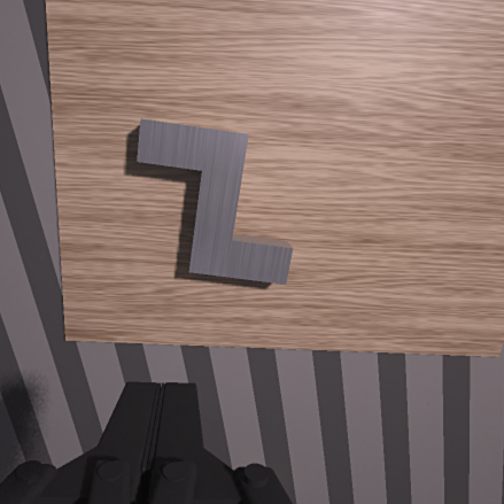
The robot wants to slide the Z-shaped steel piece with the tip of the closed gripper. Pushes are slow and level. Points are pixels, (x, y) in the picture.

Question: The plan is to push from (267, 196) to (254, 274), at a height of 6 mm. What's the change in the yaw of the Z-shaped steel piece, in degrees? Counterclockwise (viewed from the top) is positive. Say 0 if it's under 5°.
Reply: -16
